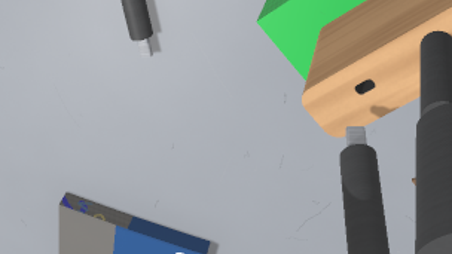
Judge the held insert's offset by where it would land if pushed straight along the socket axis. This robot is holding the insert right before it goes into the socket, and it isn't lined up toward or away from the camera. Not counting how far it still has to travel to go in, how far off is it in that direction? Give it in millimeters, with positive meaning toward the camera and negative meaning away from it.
-4.6 mm

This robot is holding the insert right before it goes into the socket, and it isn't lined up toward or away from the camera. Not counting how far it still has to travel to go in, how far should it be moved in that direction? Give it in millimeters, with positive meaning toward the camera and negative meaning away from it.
+4.6 mm

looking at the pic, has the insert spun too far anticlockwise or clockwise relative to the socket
clockwise

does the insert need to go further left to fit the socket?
no

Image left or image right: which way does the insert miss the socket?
Image left

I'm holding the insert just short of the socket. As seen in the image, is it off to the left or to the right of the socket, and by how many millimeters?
To the left, 1.0 mm

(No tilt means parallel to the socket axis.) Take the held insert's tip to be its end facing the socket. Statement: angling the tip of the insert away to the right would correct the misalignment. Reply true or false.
true

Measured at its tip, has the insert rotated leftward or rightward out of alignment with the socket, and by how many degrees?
Leftward, 10°

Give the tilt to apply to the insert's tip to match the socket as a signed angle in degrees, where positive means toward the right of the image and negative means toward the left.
+10°

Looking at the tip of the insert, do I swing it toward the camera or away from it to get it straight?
Away
